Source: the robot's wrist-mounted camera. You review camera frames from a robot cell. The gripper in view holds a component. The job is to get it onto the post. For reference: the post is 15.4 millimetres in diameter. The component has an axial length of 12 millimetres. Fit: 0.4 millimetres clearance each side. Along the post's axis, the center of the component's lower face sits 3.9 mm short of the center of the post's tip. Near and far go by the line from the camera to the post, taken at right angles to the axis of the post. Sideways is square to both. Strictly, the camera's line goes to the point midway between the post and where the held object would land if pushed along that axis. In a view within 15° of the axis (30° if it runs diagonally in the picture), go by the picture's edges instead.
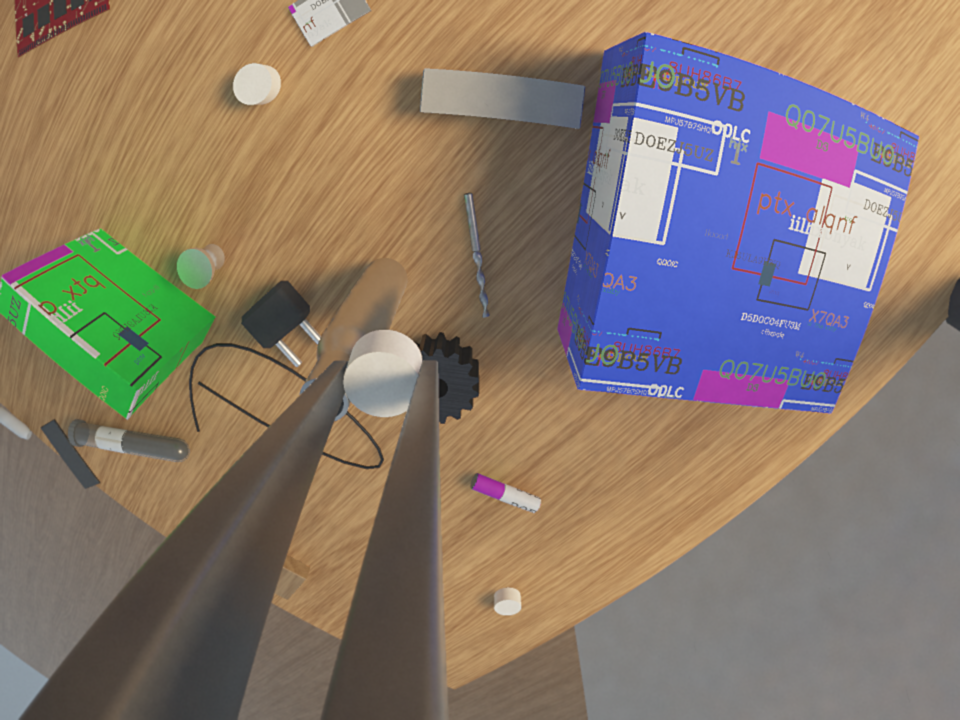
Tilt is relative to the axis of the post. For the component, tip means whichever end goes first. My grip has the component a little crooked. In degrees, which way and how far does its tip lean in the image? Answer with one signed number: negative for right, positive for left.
4°
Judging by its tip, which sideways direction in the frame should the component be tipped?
Right
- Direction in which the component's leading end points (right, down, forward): [-0.05, -0.52, 0.85]
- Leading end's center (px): (386, 361)
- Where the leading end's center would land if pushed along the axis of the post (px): (388, 355)
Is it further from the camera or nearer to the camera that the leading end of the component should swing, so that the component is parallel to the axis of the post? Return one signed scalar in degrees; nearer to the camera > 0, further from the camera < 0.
-2
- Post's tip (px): (323, 401)
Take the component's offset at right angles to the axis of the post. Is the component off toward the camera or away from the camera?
toward the camera
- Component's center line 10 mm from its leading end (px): (382, 381)
